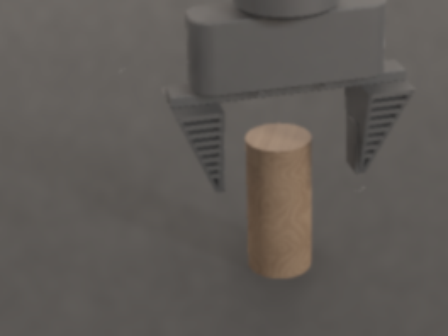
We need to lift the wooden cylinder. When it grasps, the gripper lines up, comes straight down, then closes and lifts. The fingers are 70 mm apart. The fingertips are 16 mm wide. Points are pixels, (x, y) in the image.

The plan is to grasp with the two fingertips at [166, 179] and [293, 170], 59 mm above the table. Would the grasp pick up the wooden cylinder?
No.
